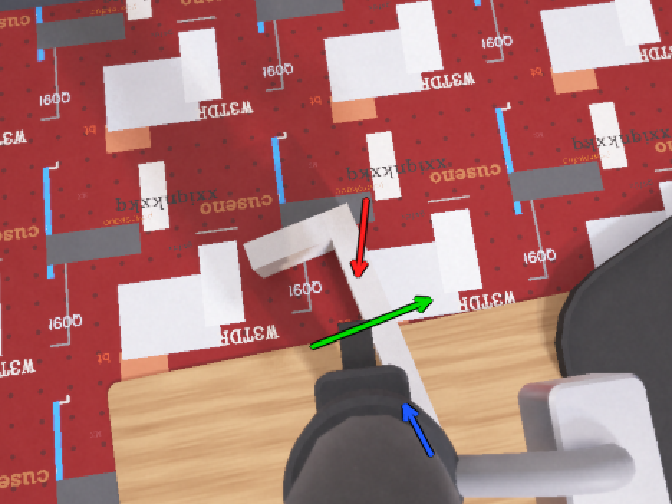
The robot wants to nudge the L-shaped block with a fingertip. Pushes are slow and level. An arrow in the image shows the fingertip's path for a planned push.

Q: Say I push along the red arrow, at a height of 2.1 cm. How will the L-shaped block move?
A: It slides, and turns counterclockwise by about 10° (seen from above).
